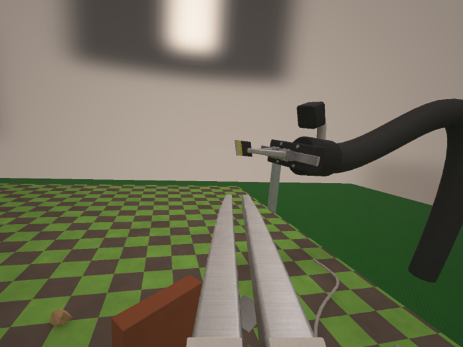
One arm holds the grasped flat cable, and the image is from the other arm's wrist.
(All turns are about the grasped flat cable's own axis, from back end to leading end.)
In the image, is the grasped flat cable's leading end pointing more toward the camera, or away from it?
Toward

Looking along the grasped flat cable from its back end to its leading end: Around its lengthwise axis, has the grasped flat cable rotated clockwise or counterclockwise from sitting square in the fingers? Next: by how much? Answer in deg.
26 deg clockwise
